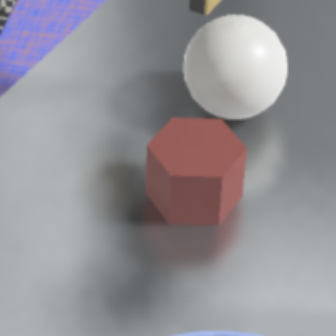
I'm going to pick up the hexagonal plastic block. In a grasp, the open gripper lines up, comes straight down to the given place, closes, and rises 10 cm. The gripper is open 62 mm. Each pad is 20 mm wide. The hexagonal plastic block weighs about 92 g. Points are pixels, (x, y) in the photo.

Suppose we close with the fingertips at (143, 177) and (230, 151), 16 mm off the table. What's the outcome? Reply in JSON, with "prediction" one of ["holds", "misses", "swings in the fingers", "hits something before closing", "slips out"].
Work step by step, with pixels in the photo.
Way in: clear.
The fingers overlap it by 25 mm from their tips.
Width at the pads: 53 mm
Once gripped, the pads press on it head-on.
Weight: about 92 g
Center of mass: (195, 170), 12 mm horizontally from the middle of where it's gripped
The pads can hold that.
Answer: {"prediction": "holds"}
